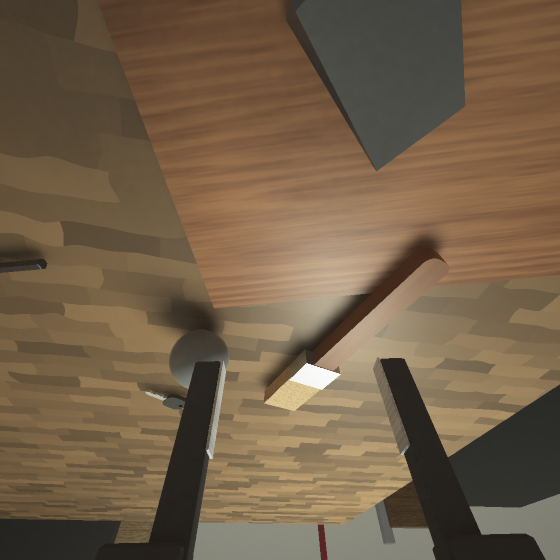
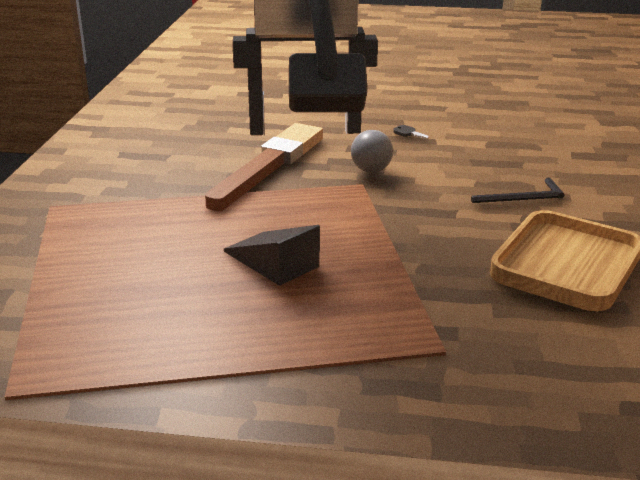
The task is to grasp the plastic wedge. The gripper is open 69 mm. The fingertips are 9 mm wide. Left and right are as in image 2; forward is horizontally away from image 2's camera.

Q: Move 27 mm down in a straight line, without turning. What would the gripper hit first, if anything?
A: Nothing
